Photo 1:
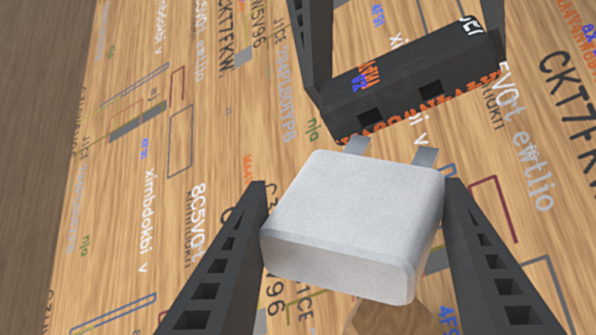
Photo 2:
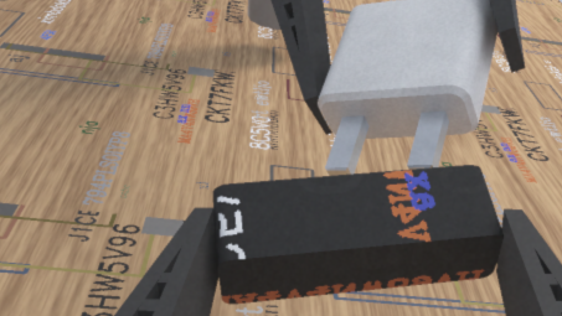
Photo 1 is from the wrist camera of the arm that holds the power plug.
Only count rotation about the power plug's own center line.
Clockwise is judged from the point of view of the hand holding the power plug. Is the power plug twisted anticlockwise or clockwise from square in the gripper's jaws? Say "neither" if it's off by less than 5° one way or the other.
neither

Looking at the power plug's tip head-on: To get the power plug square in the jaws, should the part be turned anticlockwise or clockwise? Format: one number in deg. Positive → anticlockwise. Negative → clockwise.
1.4
